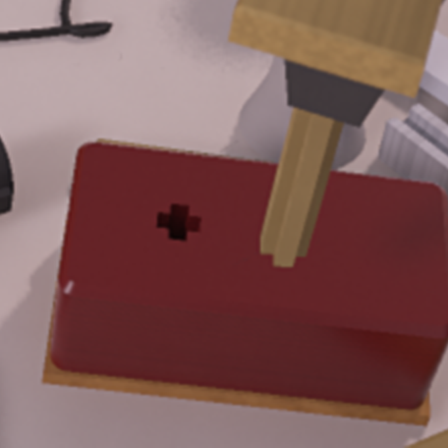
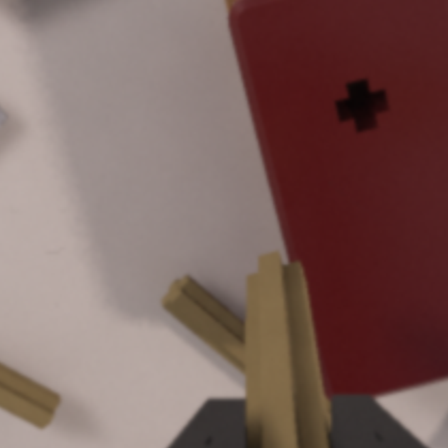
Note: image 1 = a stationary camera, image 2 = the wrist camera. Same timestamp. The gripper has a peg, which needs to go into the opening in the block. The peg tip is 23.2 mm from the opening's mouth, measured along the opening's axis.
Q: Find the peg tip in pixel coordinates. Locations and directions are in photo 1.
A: [282, 249]
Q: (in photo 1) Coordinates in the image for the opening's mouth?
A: [178, 222]
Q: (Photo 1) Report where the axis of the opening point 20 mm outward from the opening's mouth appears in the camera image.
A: [190, 162]
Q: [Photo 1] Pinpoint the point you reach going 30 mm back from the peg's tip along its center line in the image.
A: [309, 148]
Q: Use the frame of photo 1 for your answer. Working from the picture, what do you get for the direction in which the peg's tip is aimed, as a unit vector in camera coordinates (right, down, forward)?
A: [-0.14, 0.72, 0.68]
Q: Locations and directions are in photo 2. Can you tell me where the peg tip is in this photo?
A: [275, 276]
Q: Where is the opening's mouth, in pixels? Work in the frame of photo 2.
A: [362, 105]
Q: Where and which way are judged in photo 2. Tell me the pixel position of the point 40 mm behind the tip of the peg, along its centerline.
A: [285, 400]
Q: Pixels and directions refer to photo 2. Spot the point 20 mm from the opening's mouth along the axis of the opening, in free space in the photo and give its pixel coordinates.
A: [376, 129]
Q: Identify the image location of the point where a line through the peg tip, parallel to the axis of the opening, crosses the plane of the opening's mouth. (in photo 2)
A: [274, 229]
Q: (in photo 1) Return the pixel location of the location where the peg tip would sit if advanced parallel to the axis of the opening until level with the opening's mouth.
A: [263, 317]
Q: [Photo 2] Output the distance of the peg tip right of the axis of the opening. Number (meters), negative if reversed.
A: -0.0157
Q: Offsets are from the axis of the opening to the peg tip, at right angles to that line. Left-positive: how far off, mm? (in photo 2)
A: 15.7 mm
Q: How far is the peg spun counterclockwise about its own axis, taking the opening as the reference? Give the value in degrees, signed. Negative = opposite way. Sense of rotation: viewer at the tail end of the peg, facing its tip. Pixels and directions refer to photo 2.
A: 2
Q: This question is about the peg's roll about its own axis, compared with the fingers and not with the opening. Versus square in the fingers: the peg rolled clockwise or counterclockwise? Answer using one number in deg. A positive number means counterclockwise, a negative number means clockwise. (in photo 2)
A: 16
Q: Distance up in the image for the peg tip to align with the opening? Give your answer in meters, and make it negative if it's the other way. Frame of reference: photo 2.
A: 0.0226
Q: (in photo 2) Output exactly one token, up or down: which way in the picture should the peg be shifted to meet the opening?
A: up
